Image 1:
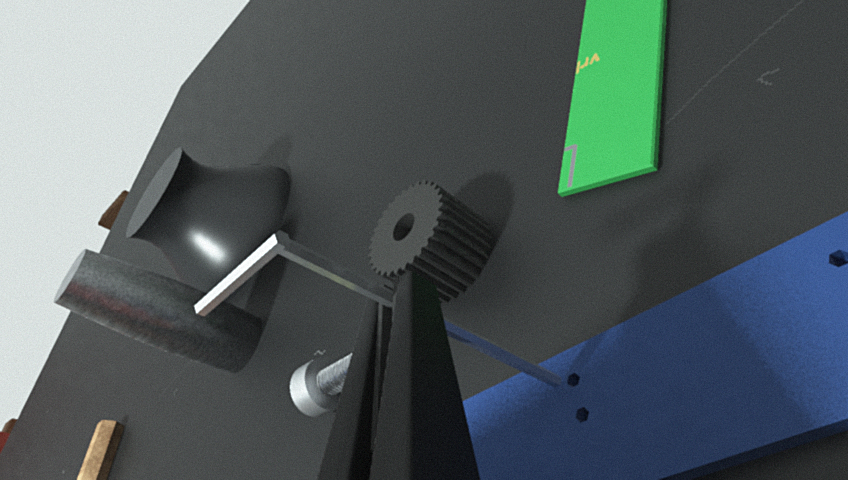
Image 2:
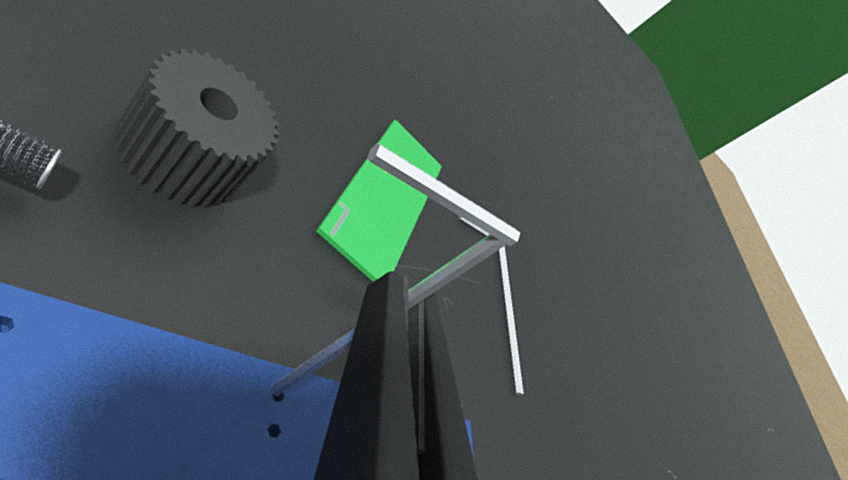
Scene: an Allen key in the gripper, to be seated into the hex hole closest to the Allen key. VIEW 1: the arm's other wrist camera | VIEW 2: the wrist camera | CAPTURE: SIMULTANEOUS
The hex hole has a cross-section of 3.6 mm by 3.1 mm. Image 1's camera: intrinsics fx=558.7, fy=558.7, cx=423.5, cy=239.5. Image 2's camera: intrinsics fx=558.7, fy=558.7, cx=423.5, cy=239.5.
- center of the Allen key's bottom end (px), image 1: x=557, y=381
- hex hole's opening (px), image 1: x=573, y=380
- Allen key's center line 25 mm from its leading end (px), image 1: x=484, y=345
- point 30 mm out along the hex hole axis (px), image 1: x=490, y=333
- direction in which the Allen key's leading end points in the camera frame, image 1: [0.73, 0.43, 0.53]
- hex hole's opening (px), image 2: x=278, y=395
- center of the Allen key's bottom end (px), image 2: x=274, y=390
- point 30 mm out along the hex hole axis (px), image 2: x=352, y=349
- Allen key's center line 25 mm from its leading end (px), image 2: x=333, y=350
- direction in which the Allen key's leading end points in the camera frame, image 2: [-0.65, 0.49, 0.58]
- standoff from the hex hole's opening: 2.9 mm
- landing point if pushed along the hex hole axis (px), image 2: x=268, y=394
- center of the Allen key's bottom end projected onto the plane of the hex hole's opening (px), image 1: x=564, y=385

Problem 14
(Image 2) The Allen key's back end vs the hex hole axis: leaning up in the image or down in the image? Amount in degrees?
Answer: 1° up

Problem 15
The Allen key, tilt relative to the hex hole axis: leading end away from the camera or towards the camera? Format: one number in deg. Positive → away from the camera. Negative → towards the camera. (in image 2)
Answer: +1

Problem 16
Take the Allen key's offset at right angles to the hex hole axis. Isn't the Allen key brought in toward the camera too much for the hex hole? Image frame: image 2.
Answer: Yes

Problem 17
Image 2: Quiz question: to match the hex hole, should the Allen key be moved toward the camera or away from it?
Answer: Away from it
